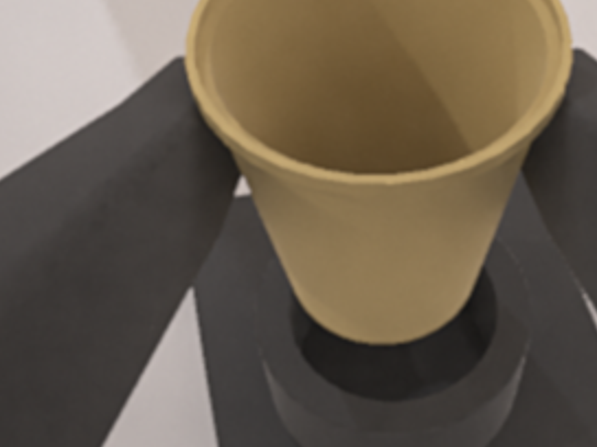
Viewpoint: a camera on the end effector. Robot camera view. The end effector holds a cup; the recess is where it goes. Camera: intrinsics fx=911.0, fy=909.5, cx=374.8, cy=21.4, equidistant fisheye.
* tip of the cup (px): (383, 261)
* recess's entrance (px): (393, 307)
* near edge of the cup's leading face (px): (384, 343)
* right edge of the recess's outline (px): (497, 303)
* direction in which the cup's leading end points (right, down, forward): [0.02, 0.73, 0.68]
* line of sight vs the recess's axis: 29 degrees
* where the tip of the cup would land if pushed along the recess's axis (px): (383, 287)
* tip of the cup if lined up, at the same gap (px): (393, 281)
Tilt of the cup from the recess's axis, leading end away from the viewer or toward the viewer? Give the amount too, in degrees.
0 degrees
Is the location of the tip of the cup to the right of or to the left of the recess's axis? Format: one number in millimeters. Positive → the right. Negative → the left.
-1.4
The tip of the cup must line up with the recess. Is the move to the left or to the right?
right
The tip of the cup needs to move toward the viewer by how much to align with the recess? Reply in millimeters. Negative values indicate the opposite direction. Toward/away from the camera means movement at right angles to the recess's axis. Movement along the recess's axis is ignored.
3.6
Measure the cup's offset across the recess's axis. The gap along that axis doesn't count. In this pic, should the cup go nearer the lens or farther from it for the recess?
Nearer
